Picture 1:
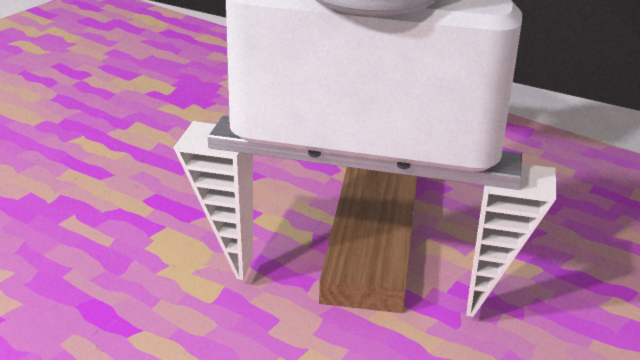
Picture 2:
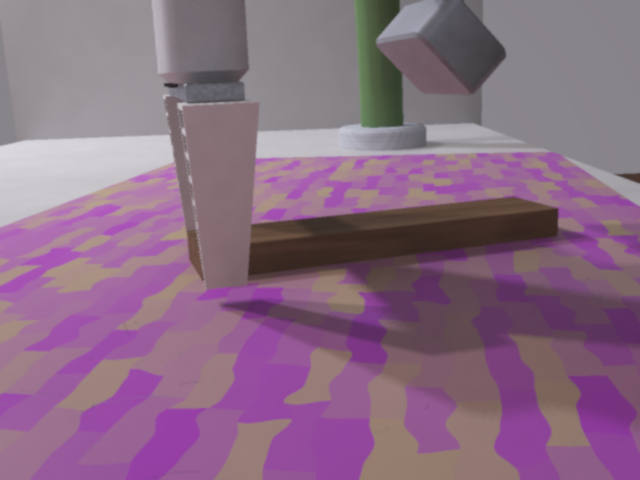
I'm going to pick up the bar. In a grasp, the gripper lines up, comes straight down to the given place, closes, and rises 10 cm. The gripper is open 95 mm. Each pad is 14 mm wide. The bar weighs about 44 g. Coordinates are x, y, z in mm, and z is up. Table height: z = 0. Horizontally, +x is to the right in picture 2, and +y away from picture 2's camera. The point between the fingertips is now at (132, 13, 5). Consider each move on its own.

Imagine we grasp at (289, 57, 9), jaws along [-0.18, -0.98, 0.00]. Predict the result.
A finger catches its edge, and pushes it aside.

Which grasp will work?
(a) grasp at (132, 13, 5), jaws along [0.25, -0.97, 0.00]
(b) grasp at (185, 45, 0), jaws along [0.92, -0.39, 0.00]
(a)

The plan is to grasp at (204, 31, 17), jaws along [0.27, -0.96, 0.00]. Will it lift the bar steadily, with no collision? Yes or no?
No

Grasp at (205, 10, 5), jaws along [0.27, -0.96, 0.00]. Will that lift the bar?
Yes.
